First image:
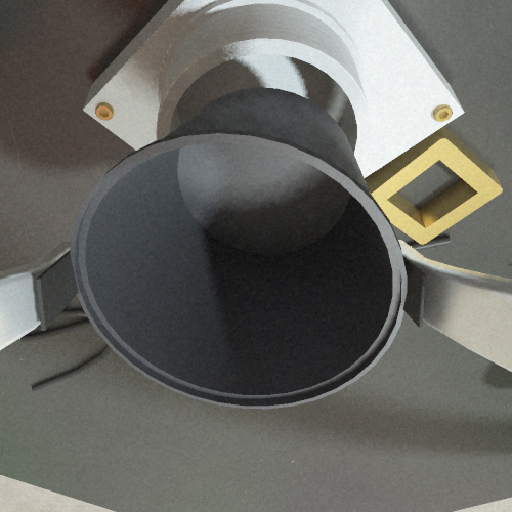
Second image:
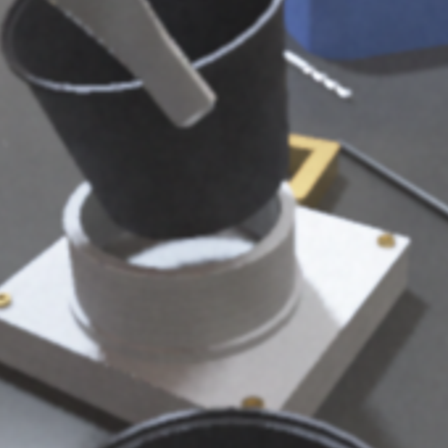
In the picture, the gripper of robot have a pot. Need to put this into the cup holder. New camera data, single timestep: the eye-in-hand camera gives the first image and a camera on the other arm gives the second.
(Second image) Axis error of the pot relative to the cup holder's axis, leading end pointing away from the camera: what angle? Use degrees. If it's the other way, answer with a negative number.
11
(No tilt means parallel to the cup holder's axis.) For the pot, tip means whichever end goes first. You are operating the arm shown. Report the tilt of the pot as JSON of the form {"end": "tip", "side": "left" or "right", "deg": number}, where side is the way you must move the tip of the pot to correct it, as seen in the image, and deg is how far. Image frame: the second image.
{"end": "tip", "side": "left", "deg": 10}
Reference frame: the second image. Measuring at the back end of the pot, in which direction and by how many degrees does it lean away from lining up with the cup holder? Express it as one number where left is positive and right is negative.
+10°
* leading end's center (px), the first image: (263, 178)
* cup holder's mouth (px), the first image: (263, 143)
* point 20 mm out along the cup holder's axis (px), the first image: (264, 185)
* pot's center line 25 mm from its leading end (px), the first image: (252, 221)
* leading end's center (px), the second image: (192, 168)
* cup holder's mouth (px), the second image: (179, 206)
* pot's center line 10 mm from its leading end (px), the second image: (184, 141)
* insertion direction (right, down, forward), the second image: [0.07, 0.86, 0.51]
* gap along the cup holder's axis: 11.5 mm
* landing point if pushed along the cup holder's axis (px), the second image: (194, 204)
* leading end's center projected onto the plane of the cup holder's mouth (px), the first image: (262, 155)
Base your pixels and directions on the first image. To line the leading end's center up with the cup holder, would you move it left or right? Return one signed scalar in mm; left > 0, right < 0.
-0.3
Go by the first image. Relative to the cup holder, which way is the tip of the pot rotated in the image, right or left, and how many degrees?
Right, 8 degrees
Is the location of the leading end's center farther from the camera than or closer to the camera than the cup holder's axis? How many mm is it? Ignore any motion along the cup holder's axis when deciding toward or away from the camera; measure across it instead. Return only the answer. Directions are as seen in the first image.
4.3 mm farther
